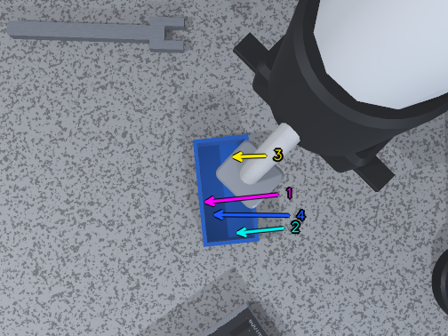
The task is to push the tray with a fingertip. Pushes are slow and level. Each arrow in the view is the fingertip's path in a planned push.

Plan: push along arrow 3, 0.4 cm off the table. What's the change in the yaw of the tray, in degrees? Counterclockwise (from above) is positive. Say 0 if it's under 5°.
18
